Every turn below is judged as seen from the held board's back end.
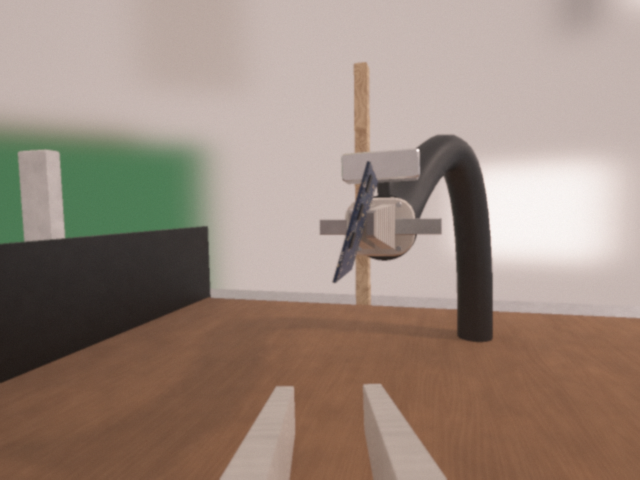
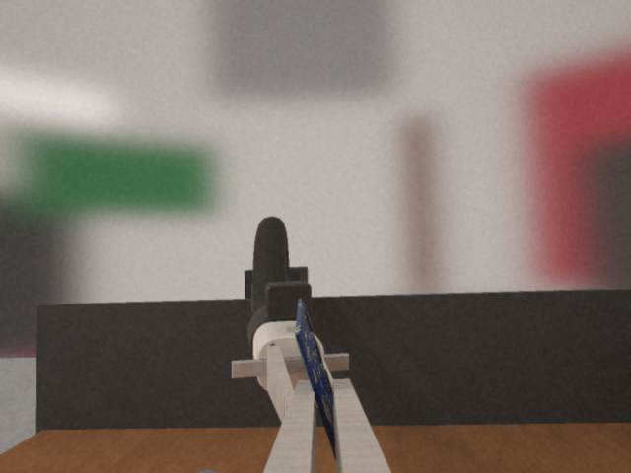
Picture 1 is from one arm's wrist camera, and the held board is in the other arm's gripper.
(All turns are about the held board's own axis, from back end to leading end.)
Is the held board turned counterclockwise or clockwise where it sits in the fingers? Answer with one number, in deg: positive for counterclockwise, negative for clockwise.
+16
